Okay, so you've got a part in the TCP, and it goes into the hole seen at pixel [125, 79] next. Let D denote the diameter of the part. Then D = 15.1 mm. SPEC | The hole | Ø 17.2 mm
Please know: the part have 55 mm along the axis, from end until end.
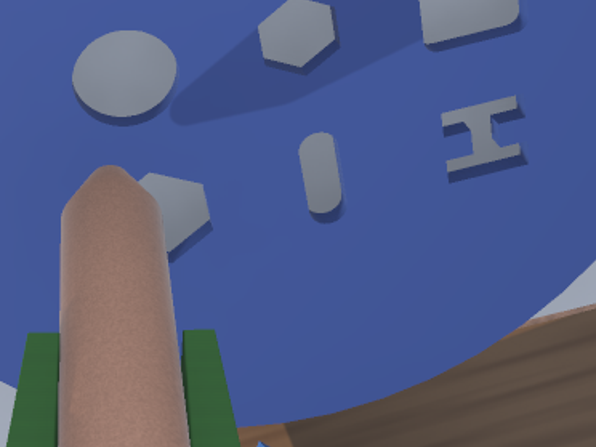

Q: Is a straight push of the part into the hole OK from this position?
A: No. Swing the part's tail end 4 deg right and 7 deg toward the camera, pivoting on its tip. Shift the part 0.54 cm right and 1.28 cm toward the camera. Then push it straight in.
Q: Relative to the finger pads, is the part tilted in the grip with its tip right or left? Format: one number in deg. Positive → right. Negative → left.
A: -2
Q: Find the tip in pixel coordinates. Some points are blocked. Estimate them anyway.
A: [109, 181]
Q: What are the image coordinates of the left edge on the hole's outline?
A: [72, 88]
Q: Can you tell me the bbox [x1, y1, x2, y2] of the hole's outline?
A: [72, 30, 179, 126]
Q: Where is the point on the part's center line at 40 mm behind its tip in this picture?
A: [121, 400]
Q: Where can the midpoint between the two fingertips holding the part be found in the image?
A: [121, 351]
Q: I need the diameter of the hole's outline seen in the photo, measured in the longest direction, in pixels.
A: 107 px
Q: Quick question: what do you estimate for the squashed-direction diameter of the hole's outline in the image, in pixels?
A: 95 px
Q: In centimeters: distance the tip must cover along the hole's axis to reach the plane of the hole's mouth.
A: 0.83 cm
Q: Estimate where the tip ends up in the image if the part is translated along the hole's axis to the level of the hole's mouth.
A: [105, 153]
